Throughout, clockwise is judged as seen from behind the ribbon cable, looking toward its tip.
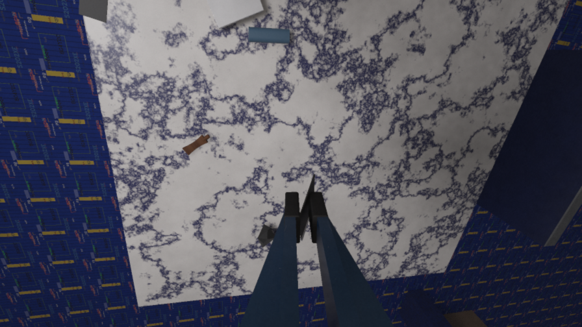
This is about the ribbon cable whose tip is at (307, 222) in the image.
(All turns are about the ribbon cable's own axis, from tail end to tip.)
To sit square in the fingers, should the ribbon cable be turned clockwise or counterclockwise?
counterclockwise
